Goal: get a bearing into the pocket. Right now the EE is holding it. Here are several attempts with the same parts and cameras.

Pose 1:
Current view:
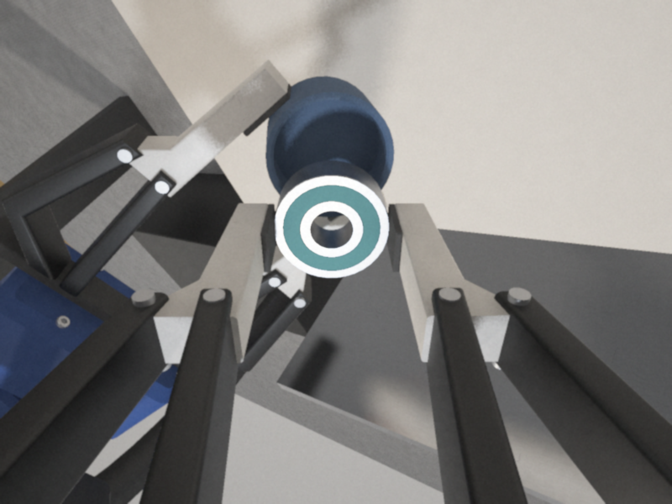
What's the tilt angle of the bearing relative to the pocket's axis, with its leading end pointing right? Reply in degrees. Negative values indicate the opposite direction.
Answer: +6

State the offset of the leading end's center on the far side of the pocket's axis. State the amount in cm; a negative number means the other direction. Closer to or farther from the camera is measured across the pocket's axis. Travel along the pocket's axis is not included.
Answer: +1.72

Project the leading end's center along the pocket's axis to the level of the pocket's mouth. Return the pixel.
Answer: (330, 209)

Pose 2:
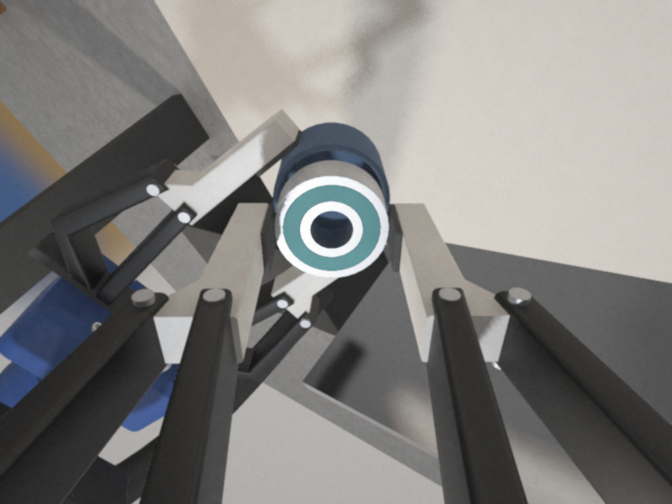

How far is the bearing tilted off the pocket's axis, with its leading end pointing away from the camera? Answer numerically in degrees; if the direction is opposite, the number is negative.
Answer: 0

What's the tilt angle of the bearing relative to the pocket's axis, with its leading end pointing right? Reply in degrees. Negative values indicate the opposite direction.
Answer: 0

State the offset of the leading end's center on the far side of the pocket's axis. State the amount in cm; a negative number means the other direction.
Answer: -0.01

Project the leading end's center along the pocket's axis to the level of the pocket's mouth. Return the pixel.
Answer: (331, 201)

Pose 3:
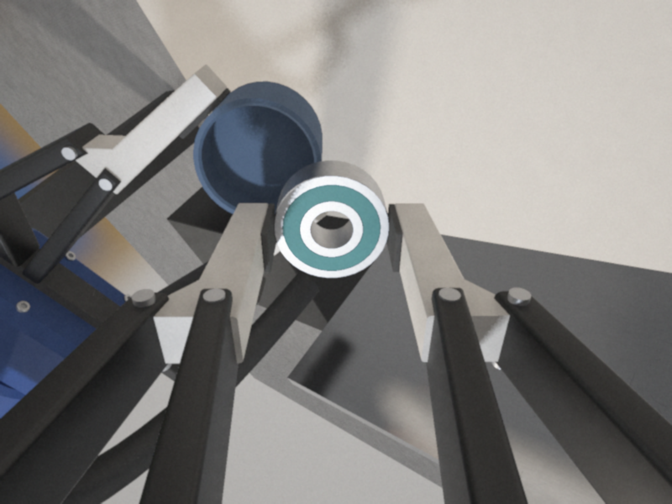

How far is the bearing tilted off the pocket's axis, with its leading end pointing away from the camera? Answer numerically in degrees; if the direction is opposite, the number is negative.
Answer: 0

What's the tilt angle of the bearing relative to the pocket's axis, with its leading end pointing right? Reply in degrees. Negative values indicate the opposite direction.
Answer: 0

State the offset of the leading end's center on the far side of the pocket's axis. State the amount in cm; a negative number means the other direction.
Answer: +1.08

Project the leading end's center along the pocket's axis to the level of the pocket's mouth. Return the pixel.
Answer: (331, 207)

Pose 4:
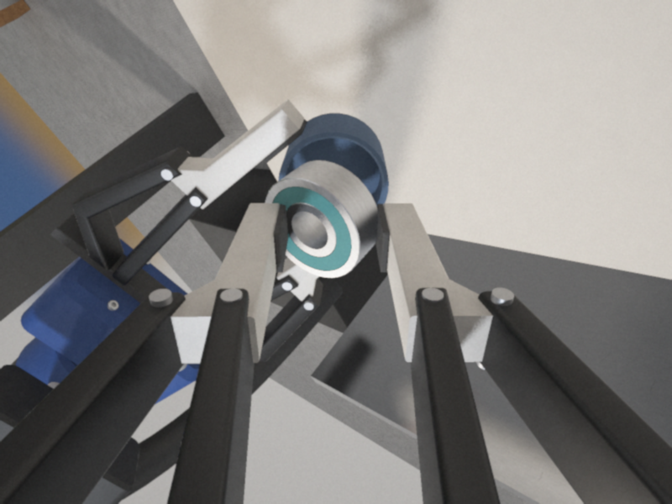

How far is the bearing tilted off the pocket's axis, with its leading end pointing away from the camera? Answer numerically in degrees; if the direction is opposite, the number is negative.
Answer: -10

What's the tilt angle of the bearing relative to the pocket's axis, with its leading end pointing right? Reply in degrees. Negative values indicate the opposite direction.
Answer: +30

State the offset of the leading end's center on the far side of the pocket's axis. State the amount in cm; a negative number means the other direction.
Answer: -0.02

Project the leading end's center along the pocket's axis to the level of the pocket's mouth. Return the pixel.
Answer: (333, 186)

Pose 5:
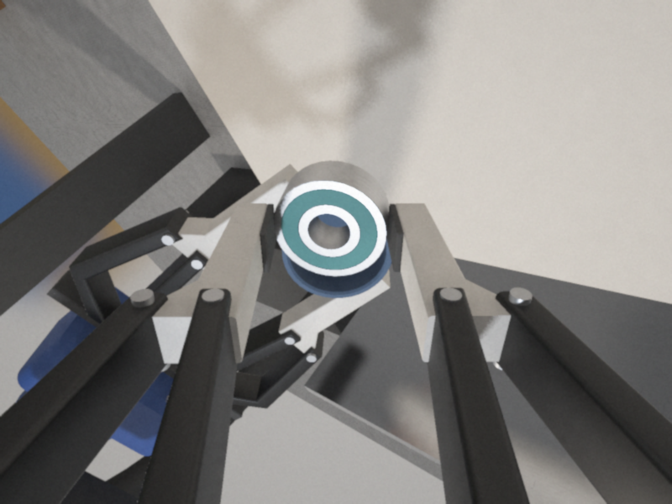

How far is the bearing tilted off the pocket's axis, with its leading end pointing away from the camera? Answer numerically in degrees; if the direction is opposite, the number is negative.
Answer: -5

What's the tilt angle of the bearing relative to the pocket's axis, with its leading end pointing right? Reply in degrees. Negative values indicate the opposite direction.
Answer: +10

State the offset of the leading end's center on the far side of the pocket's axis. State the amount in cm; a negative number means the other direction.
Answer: -2.15

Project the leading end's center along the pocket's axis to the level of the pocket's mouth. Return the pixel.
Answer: (335, 202)

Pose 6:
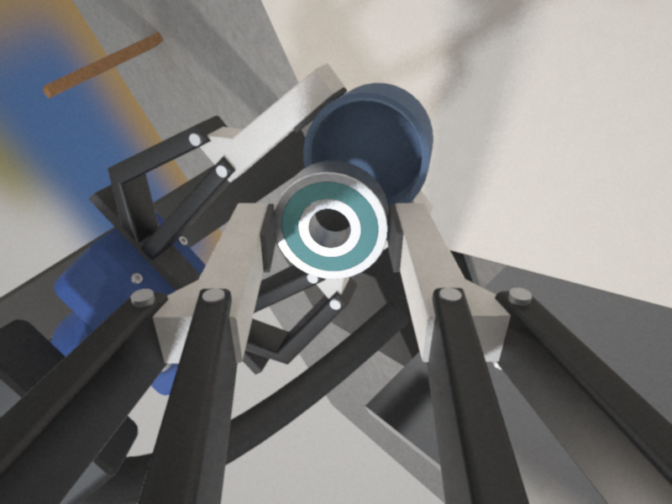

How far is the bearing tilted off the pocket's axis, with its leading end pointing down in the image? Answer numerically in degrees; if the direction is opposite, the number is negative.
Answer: 0

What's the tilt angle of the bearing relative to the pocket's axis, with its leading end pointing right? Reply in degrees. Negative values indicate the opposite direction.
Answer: -6

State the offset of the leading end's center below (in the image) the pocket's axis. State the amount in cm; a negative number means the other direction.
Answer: +1.78

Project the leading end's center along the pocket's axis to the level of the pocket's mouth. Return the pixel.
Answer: (337, 208)

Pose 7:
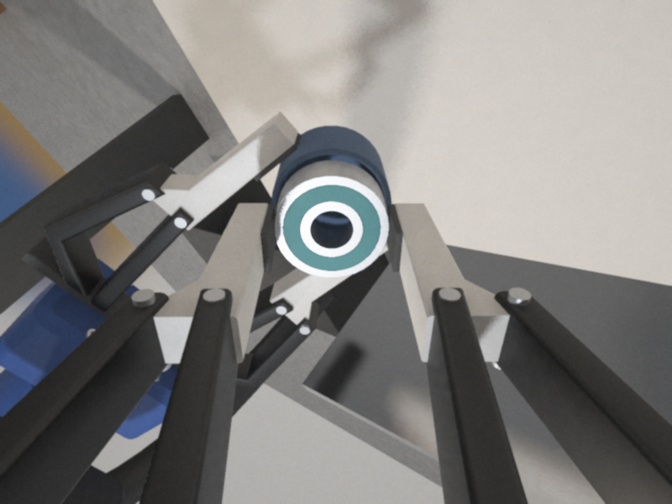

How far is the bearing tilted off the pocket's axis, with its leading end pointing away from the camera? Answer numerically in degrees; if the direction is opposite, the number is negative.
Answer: 0

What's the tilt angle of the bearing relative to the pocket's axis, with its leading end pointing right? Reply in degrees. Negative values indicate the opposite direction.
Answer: 0

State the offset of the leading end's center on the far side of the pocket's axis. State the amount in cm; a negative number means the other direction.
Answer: 0.00

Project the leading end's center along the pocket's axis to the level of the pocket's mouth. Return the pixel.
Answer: (331, 206)

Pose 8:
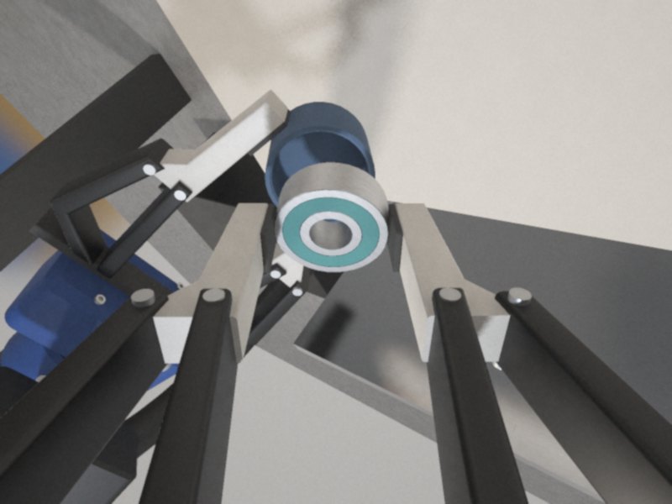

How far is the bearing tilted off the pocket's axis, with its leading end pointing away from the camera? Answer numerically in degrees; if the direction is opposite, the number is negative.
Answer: -11

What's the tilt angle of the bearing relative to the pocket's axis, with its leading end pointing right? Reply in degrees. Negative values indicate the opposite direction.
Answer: +6

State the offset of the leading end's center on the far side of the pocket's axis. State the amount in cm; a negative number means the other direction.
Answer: -0.07

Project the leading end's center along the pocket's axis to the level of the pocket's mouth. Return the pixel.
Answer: (331, 177)
